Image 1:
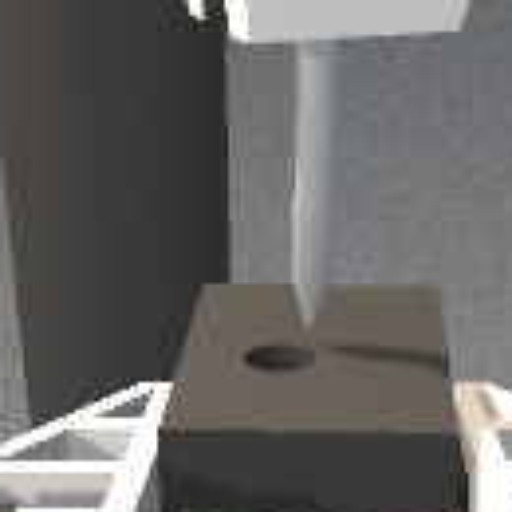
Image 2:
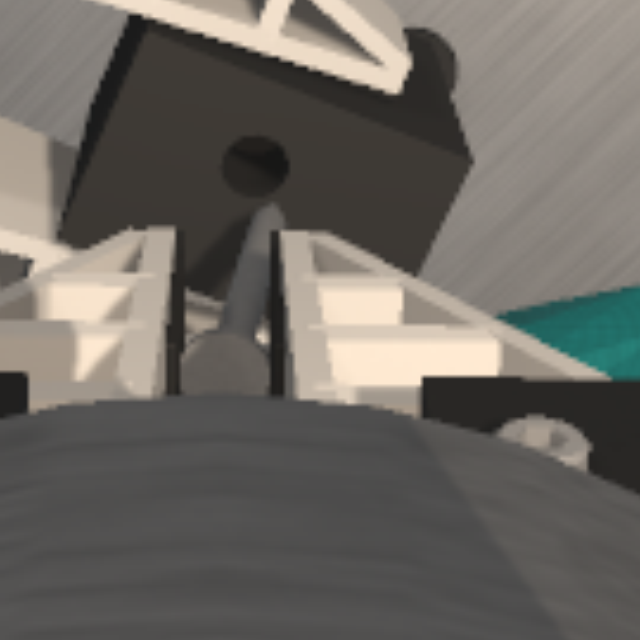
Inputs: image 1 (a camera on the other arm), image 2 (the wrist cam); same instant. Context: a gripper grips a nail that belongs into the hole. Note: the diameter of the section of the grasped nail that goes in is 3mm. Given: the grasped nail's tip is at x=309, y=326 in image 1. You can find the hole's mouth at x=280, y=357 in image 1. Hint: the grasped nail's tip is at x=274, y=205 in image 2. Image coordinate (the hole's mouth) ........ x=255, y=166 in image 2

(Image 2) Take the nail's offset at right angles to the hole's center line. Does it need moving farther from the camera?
No.
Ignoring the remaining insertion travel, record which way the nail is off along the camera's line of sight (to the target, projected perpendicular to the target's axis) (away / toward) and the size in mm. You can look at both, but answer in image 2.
Away, 3.1 mm
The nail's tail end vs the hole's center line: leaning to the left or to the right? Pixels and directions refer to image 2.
Left
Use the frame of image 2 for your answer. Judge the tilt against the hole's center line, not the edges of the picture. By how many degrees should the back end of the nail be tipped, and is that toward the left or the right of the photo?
7°, toward the right.
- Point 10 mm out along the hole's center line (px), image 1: x=280, y=237
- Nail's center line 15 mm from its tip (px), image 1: x=314, y=153
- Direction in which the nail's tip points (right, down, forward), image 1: [-0.03, 0.93, 0.36]
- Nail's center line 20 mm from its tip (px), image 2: x=246, y=300
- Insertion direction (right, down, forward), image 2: [-0.03, -0.26, 0.96]
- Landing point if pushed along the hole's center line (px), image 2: x=273, y=198
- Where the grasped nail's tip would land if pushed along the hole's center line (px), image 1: x=309, y=345
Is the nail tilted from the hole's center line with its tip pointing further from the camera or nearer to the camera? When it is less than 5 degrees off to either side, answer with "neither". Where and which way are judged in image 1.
Further
